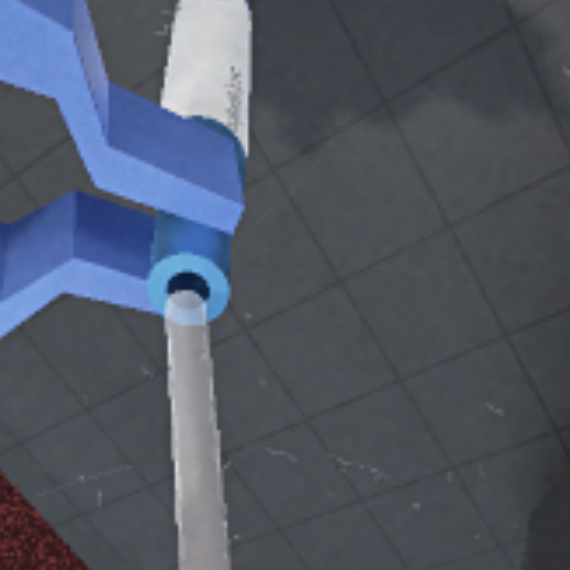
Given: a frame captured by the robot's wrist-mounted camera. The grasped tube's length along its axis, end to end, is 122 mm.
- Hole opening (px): (188, 290)
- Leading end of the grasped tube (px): (185, 307)
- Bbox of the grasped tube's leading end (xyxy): [165, 290, 205, 324]
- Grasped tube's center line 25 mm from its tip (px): (192, 398)
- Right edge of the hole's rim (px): (209, 293)
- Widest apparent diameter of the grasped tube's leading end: 40 px
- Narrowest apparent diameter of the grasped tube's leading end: 33 px
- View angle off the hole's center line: 33.2°
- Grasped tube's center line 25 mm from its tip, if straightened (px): (177, 394)
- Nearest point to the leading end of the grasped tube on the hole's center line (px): (187, 298)
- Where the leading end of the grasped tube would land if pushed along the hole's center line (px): (186, 299)
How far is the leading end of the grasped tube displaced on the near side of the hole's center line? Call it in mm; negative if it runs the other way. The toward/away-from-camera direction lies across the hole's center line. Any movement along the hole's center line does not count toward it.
-1.9
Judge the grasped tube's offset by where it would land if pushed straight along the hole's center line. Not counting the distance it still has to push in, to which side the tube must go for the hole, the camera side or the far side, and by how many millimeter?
To the camera side, 1.9 mm.
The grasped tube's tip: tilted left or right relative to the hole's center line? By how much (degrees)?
5.9° left
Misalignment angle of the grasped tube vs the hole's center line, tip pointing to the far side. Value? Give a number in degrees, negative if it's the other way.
-1.2
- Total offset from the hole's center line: 1.9 mm
